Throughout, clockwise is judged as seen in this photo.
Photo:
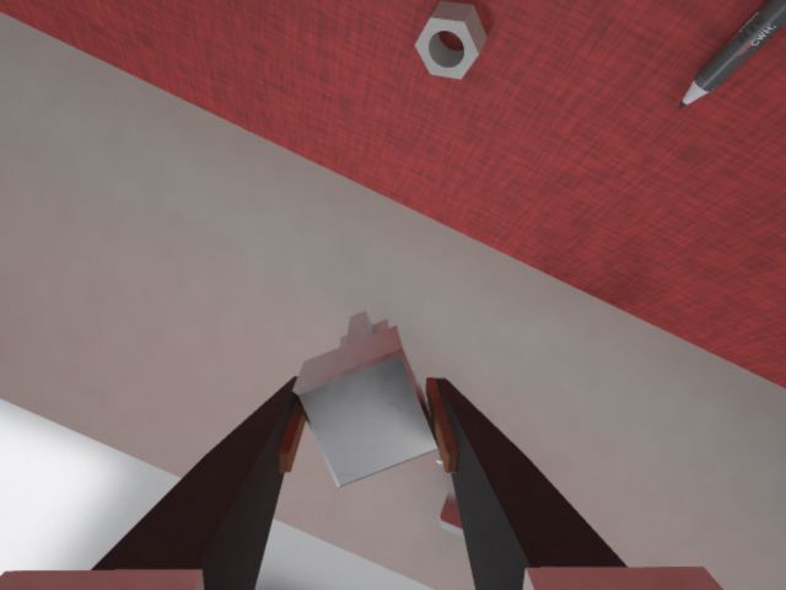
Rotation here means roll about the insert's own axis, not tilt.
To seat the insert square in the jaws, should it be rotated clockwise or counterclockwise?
Clockwise
